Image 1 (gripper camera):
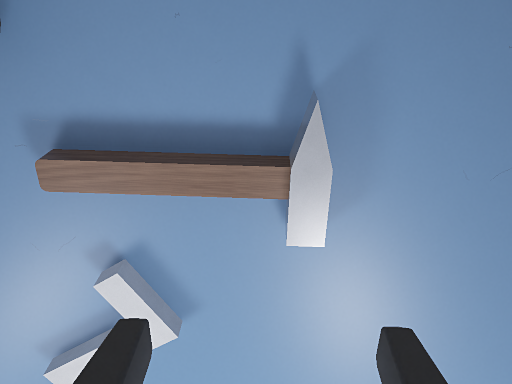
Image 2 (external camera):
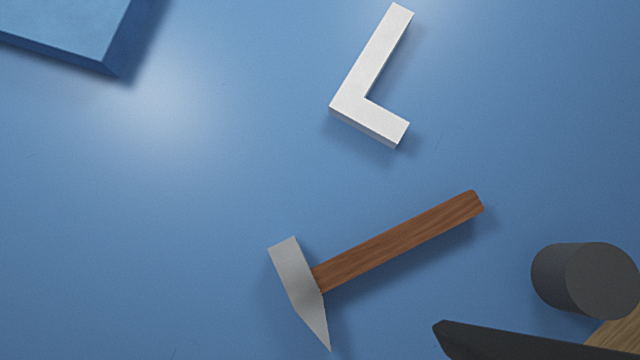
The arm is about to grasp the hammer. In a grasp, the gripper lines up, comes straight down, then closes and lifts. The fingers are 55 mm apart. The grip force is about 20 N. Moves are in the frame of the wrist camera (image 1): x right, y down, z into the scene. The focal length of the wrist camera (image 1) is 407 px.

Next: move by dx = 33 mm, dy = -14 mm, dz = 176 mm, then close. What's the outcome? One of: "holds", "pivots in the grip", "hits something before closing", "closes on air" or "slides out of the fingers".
holds
